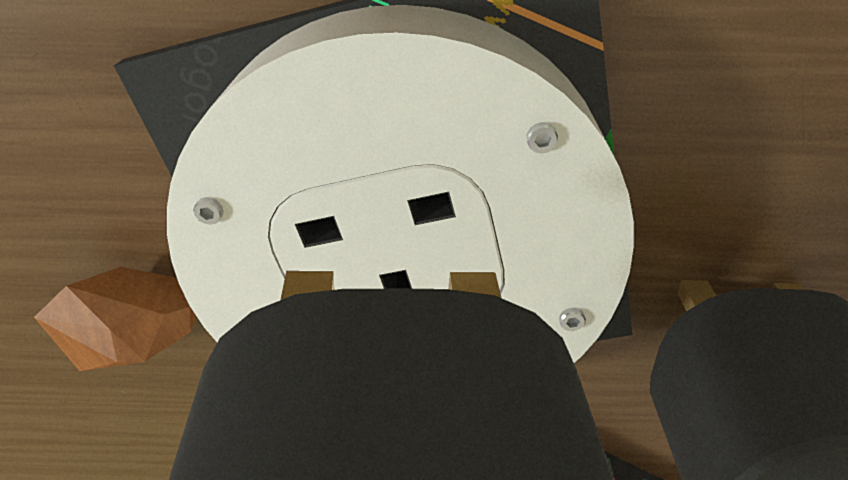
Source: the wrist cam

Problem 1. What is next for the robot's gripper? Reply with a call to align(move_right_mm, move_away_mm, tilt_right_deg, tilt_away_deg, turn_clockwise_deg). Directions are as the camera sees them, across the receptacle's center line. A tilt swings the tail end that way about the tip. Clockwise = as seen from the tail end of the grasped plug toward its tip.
align(-1.7, 9.1, -5, -1, -17)
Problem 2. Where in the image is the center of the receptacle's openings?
(388, 261)
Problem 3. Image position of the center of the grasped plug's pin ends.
(390, 331)
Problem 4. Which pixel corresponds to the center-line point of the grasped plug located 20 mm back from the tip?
(392, 446)
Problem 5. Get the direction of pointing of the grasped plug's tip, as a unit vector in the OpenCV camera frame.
[-0.05, -0.57, 0.82]
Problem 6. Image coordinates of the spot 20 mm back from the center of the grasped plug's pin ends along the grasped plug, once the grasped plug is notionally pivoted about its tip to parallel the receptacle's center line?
(378, 442)
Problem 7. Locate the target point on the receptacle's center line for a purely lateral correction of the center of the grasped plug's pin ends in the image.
(373, 374)
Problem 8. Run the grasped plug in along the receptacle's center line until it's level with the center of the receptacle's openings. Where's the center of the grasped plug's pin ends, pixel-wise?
(402, 222)
